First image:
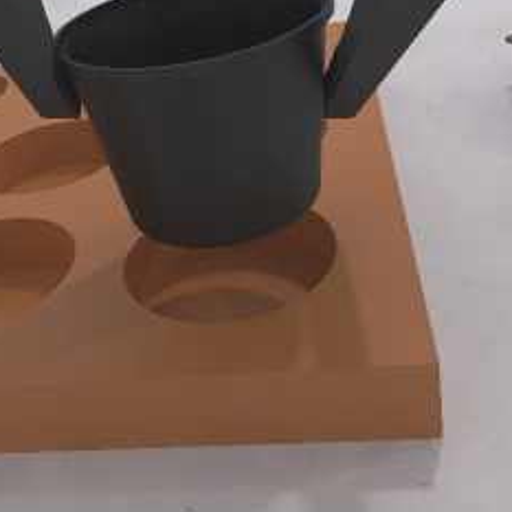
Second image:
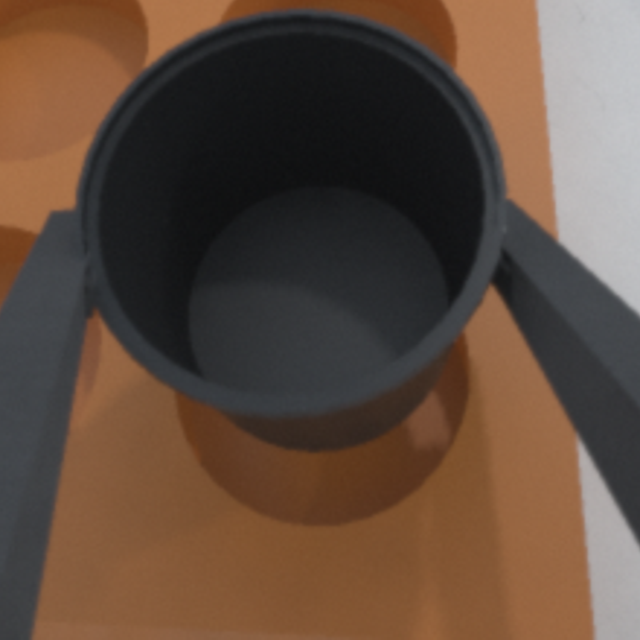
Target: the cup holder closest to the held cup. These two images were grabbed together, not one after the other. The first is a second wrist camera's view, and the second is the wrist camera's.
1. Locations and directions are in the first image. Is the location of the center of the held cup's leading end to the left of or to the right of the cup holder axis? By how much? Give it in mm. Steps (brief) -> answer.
Bottom at (224,192), cup holder at (228,252)
Gap along the axis ≈ 12.9 mm
Pushed straight in, it lands at (233,242)
Its miss has a component of 6.7 px to the right
Scale that way ≈ 4.59 px/mm
Offset = 6.7 / 4.59 = 1.5 mm
Answer: 1.5 mm right
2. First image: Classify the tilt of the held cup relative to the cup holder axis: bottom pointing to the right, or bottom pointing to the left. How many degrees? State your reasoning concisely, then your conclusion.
Bottom at (224,192)
30 mm back along its center line: (199,61)
If it were straight, that would be at (199,60)
The difference has a component of 0.1 px to the left
At about 5.12 px/mm, that's 0.1 / 5.12 = 0.0 mm
Its rear end leans asin(0.0 / 30) = 0° that way
Answer: 0°
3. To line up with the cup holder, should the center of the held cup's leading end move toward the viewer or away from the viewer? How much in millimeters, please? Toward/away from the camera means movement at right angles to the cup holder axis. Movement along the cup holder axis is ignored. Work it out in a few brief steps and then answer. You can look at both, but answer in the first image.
The first image: bottom at (224,192), cup holder at (228,252)
The second image: bottom at (317,308), cup holder at (319,364)
Let g be the gap along the axis, d the offset away from the first image's camera, and s the offset to the right in the first image
s ≈ 1.5 mm
In the first image it looks 12.7 mm out along the axis: 0.83 g + 0.56 d = 12.7
In the second image it looks 7.6 mm out along the axis: 0.34 g + 0.93 d - 0.12 s = 7.6
Solving: g = 12.8 mm, d = 3.7 mm
Answer: 3.7 mm toward
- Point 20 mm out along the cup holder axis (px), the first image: (213,171)
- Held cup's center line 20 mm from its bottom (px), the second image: (303,253)
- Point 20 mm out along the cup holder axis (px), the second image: (306,314)
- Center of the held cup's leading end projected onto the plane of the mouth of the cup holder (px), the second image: (325,340)
